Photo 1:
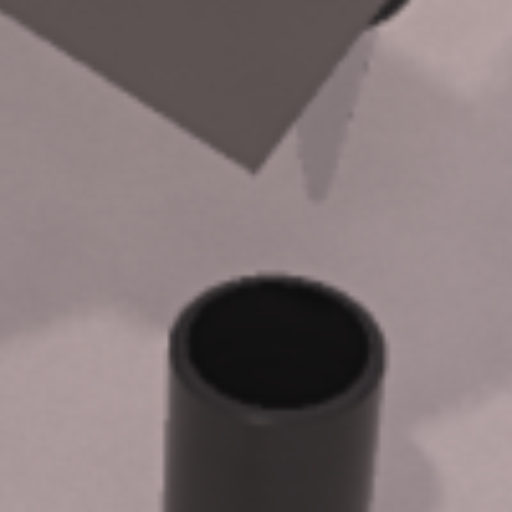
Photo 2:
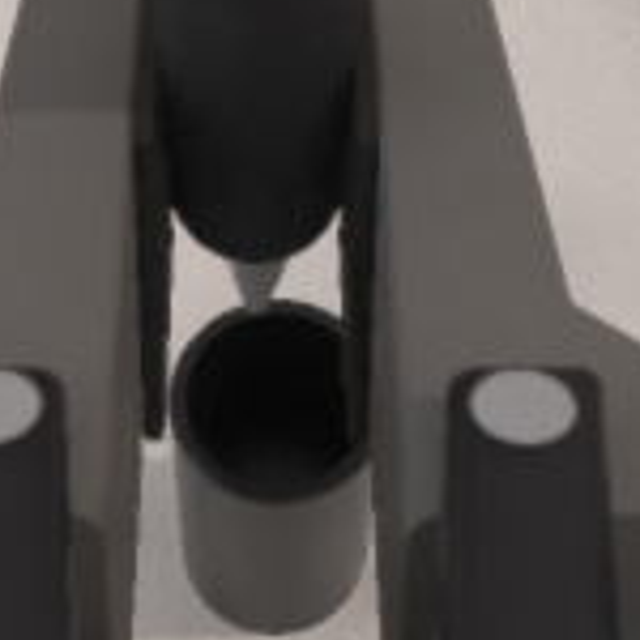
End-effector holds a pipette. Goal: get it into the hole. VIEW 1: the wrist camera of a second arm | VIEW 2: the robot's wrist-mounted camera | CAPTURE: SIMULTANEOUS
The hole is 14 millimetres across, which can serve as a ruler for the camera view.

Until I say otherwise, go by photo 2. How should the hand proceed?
It's lined up and straight, so slide it straight in.
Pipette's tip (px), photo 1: (317, 194)
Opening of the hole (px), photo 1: (278, 345)
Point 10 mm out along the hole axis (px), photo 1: (285, 244)
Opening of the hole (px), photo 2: (277, 397)
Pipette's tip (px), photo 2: (256, 304)
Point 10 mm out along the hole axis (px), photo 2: (278, 347)
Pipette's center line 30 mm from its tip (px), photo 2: (255, 101)
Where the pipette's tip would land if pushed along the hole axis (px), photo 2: (256, 377)
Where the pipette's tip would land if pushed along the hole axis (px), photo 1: (306, 337)
